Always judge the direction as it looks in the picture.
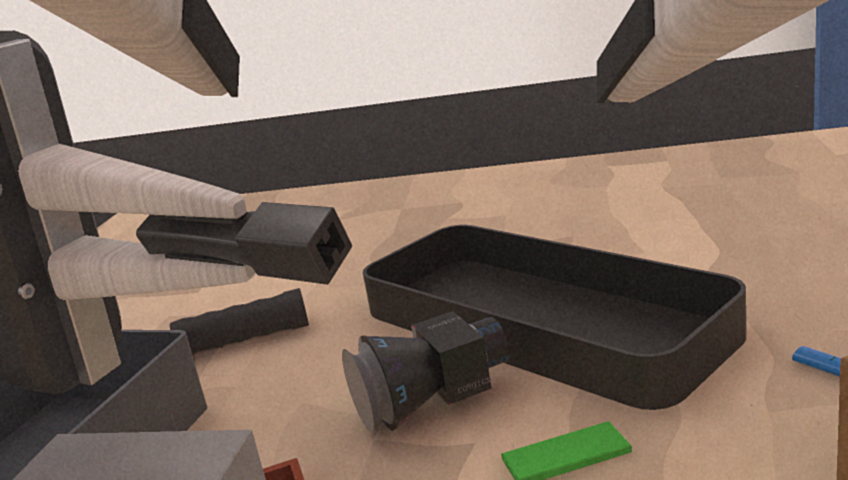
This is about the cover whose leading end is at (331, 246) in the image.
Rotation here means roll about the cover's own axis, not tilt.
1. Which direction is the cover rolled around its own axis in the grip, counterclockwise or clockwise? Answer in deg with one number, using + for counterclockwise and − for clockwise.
22
